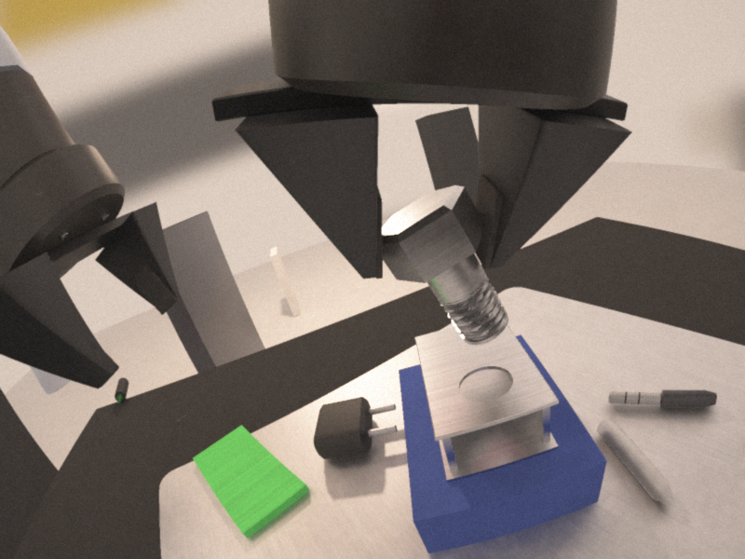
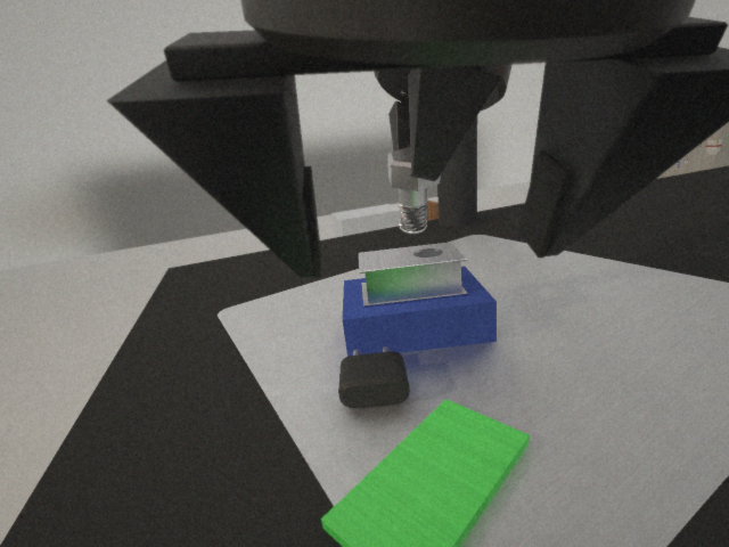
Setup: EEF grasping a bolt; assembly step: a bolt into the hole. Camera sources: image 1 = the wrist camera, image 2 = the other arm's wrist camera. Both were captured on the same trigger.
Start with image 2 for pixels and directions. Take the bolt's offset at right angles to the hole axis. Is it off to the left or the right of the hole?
left
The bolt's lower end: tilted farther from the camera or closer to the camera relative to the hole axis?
farther
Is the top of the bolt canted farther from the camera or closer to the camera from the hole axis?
closer
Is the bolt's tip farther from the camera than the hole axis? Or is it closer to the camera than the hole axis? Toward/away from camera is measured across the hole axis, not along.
farther
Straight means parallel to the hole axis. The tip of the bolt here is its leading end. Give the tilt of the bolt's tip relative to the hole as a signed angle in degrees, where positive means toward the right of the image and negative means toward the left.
-4°
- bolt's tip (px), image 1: (485, 327)
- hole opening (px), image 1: (485, 383)
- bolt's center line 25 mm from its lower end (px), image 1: (455, 276)
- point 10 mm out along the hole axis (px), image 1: (482, 362)
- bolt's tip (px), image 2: (413, 227)
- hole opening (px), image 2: (427, 252)
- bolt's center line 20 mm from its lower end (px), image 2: (413, 201)
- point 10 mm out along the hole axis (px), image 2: (427, 239)
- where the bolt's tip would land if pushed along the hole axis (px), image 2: (414, 252)
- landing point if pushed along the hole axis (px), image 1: (492, 367)
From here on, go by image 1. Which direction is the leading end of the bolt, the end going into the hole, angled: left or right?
right
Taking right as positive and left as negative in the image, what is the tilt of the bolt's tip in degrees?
16°
